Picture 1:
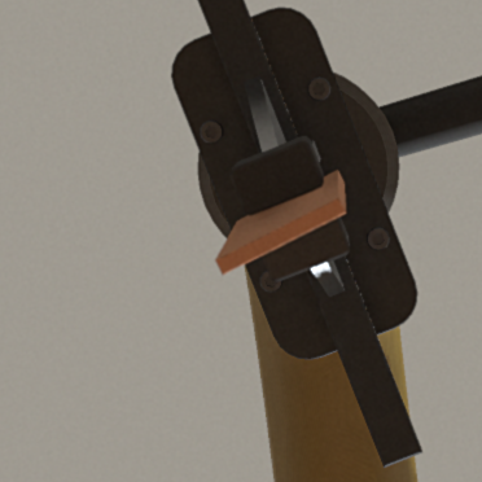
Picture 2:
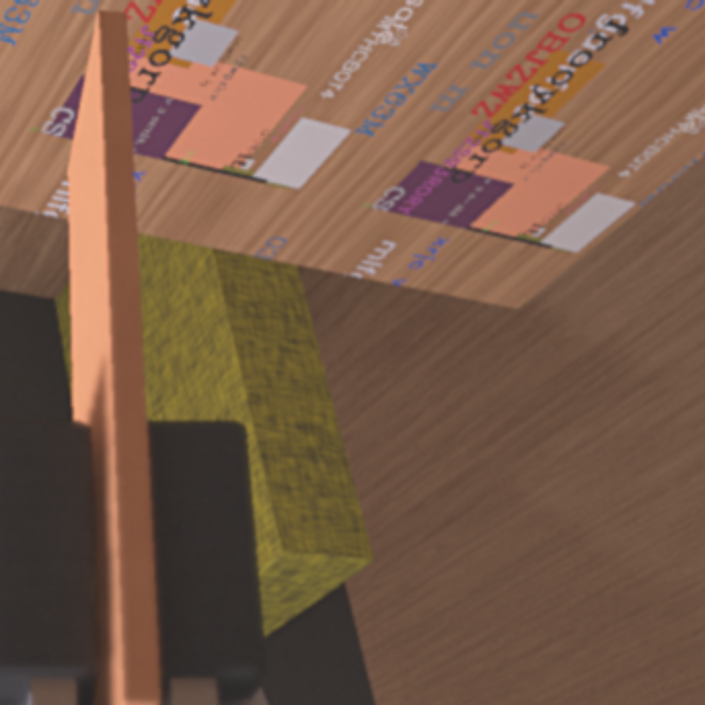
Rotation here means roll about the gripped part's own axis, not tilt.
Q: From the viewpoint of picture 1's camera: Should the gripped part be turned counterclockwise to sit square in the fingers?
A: no
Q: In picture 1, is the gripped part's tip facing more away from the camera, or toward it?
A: toward
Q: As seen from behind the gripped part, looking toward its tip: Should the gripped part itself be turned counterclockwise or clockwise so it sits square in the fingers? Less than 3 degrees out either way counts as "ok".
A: counterclockwise
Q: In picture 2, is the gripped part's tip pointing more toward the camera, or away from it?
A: away
